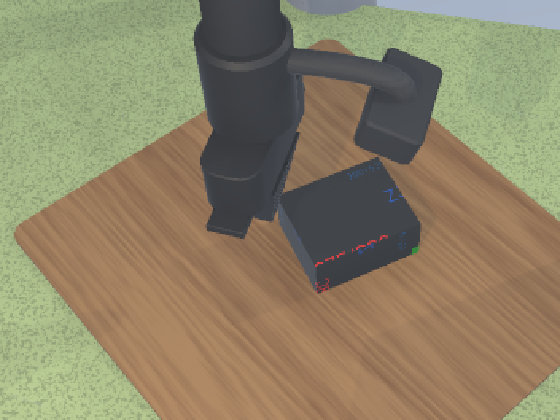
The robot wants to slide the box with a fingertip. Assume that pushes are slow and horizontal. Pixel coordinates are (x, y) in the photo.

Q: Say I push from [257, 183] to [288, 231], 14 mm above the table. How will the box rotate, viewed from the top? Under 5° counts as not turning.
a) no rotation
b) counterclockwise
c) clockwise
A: b
